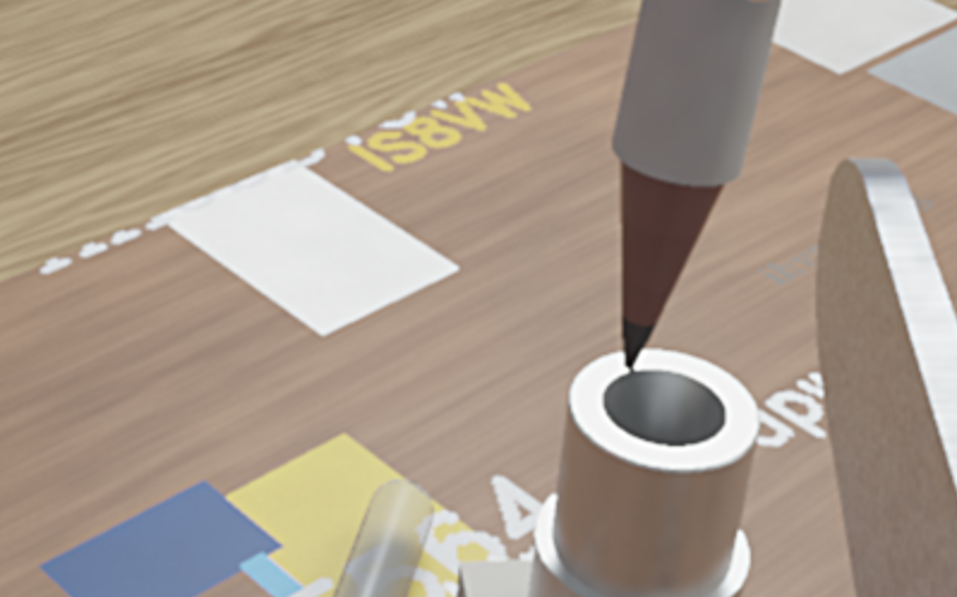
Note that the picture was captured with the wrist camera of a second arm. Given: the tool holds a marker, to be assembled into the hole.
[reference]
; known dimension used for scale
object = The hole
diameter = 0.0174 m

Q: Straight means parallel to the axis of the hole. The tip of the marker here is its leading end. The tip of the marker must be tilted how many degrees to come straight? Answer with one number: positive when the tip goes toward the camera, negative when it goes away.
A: -8°

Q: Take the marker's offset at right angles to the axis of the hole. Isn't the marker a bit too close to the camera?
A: Yes

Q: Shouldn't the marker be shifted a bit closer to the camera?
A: No

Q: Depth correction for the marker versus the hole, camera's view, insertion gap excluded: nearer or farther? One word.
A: farther

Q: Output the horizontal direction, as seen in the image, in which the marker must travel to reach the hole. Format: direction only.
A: right

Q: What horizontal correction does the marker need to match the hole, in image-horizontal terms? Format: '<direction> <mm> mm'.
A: right 5 mm

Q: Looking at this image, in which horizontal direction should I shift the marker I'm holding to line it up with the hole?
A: To the right.

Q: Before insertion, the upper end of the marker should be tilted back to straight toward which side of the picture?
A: Left
